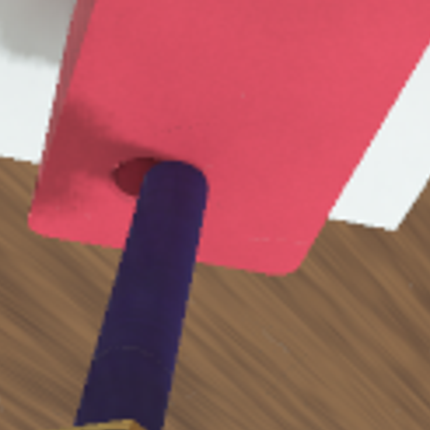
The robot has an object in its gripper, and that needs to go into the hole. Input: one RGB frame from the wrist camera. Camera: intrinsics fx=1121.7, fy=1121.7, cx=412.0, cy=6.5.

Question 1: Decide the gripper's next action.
Swing the object's back end 5 deg right and 15 deg away from the camera, pivoting on its tip. Move the object 3.9 mm left and 1.1 mm away from the camera. Then slide it straight in.
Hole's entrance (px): [147, 182]
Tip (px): [175, 187]
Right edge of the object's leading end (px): [208, 191]
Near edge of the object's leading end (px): [179, 160]
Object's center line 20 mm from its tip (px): [152, 286]
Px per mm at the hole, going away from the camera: 4.5
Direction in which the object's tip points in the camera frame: [-0.05, -0.45, 0.89]
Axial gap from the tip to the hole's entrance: 1.4 mm
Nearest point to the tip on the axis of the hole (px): [146, 190]
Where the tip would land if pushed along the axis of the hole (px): [176, 179]
